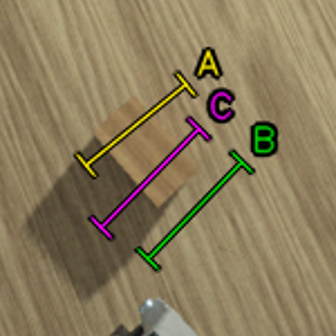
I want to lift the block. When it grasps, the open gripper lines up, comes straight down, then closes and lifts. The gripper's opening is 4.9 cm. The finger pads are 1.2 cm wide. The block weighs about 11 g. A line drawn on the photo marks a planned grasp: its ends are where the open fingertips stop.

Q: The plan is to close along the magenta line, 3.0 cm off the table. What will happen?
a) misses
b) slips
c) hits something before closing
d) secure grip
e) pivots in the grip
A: a
